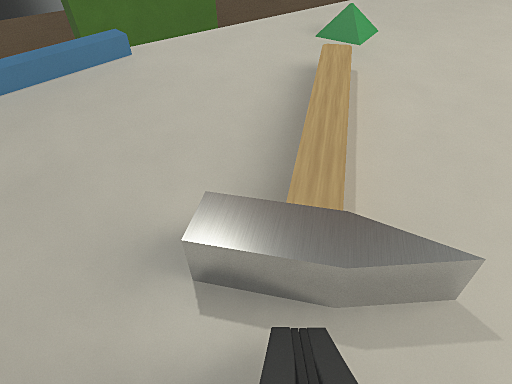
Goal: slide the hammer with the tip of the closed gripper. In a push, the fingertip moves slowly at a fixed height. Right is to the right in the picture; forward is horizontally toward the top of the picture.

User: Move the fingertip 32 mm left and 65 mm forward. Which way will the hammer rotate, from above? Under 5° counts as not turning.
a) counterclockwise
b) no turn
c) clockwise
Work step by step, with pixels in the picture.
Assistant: The push goes from [298, 342] to [217, 201].
In the picture, it goes mostly up.
The center of mass is at [303, 229]. Projected to the push's height, it's at [303, 224].
The push's line passes left of the center of mass.
Pushing up, left of the center of mass, turns it clockwise.
Answer: c

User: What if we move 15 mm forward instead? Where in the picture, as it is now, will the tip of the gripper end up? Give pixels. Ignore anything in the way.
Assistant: [294, 298]

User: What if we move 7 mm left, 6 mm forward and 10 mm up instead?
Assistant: [277, 310]
